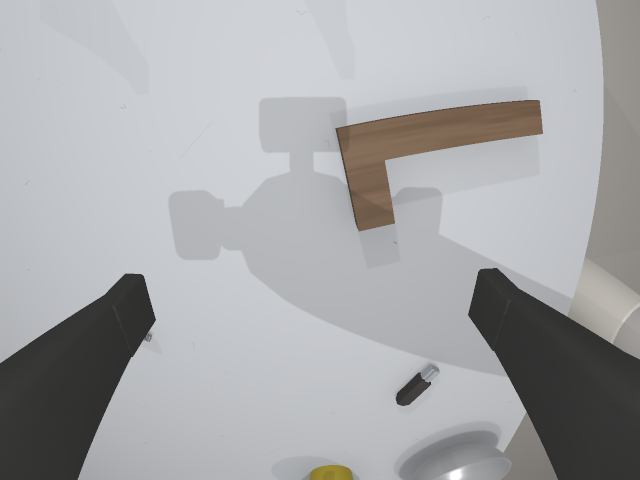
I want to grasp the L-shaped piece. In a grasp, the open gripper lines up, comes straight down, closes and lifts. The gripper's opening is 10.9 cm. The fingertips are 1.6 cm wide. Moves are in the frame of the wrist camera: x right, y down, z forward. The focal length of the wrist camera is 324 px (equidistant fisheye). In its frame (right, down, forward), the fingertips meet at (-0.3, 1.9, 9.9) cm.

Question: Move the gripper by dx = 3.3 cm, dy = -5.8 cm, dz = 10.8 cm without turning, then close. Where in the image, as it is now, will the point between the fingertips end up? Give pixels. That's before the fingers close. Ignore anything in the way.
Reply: (366, 180)

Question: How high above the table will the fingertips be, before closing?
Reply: 1.1 cm

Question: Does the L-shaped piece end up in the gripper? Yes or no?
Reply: Yes

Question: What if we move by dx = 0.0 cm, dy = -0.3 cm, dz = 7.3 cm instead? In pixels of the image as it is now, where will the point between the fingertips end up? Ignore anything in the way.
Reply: (315, 270)

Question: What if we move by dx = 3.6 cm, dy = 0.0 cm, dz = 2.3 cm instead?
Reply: (405, 288)
